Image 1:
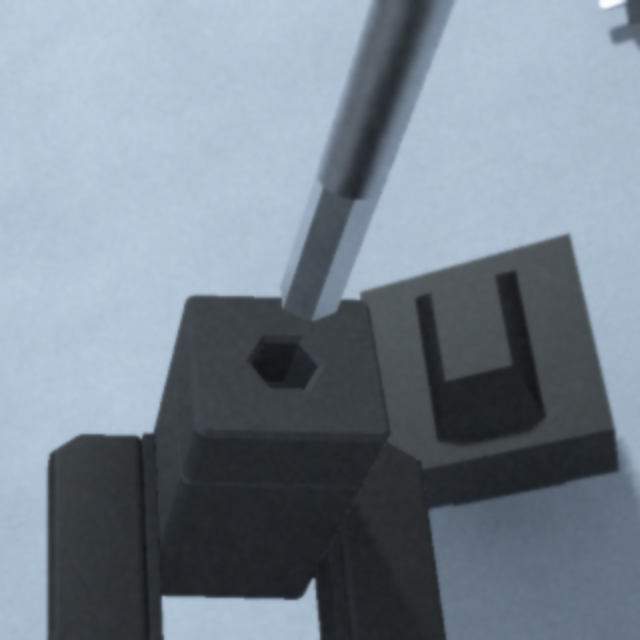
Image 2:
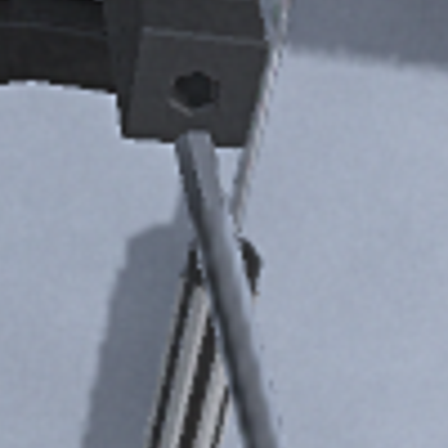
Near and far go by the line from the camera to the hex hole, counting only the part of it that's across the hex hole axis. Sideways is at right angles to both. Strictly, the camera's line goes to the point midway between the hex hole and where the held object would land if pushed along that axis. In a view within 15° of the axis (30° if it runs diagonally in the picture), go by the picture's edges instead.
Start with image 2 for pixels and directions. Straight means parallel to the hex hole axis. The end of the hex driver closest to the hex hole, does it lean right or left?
It leans left.
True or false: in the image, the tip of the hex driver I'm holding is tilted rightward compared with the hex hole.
False
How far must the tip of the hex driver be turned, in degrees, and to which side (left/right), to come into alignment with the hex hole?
3 degrees, right
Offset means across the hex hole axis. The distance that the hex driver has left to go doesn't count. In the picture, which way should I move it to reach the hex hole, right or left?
right
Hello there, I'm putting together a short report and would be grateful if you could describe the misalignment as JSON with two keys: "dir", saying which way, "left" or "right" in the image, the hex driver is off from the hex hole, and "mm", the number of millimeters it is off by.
{"dir": "left", "mm": 0.9}
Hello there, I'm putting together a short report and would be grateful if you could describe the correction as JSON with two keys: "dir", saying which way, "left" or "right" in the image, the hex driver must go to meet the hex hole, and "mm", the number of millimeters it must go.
{"dir": "right", "mm": 0.9}
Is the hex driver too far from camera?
No
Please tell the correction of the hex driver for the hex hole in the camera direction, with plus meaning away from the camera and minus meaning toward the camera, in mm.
+0.8 mm
